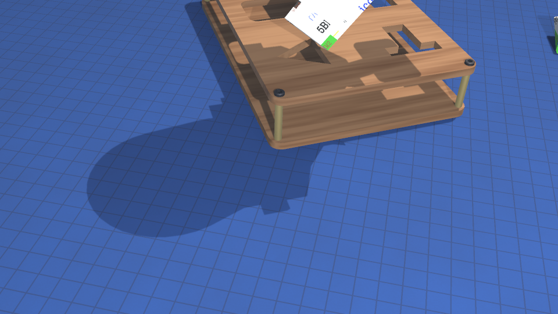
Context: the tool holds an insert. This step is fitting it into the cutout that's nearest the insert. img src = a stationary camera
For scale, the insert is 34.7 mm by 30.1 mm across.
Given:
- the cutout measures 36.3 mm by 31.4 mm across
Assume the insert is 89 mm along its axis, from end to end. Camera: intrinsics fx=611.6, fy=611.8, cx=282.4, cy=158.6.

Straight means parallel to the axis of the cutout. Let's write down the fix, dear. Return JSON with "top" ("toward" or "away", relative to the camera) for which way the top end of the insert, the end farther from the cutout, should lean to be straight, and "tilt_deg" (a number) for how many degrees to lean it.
{"top": "away", "tilt_deg": 7.3}

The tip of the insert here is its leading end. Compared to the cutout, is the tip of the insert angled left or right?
Left.

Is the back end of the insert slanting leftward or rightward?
It slants rightward.
